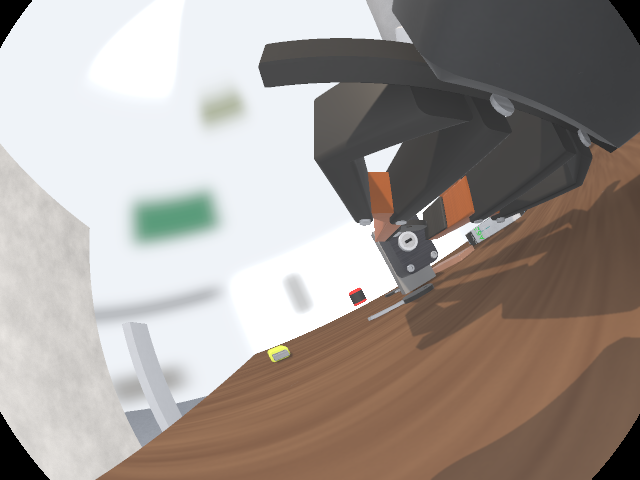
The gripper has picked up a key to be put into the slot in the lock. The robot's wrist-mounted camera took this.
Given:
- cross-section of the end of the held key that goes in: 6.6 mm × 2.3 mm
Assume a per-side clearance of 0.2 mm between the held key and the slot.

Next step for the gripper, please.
Tilt the key's tail end 8° up in the image, pivoting on its tip. Turn it 25° counterclockwise, as seen from its tail end. Move the key 15.3 mm right and 2.3 mm down in the image. Then push it straight in.

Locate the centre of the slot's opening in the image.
x=408, y=240

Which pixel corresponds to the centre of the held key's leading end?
x=393, y=235

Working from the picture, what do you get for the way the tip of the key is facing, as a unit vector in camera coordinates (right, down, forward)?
[0.12, 0.17, 0.98]

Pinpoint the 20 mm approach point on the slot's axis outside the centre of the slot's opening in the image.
x=414, y=234

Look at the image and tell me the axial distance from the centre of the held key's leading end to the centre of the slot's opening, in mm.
9.8 mm

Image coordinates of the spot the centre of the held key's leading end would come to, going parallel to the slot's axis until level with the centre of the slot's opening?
x=391, y=238

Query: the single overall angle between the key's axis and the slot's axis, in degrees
8°
